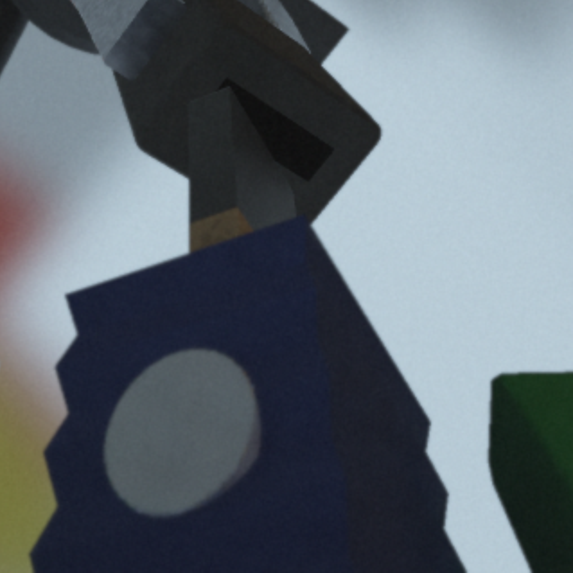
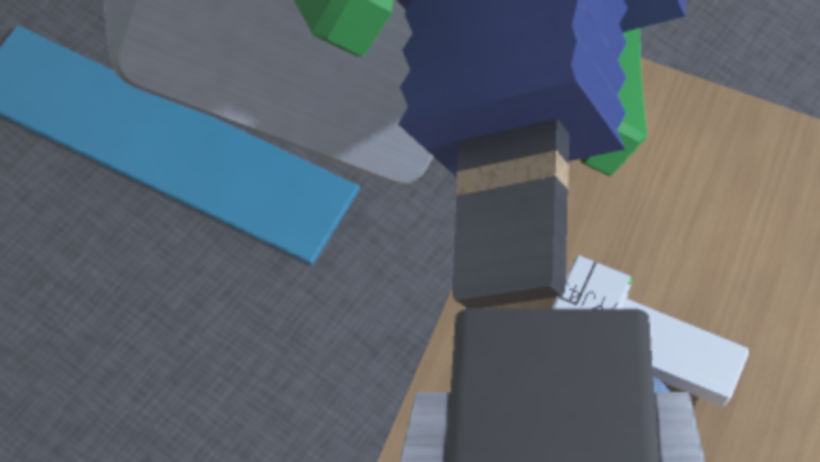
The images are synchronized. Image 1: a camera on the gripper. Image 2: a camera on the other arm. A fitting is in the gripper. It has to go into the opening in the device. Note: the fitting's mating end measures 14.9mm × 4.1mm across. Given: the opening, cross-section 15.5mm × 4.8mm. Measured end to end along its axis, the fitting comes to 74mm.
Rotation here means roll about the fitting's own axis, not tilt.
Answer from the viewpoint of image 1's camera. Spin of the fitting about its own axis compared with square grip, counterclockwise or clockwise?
counterclockwise
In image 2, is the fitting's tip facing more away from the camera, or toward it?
toward
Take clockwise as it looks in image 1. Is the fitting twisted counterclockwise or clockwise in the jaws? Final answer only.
counterclockwise
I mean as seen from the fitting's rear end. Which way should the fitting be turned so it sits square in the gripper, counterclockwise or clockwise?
clockwise
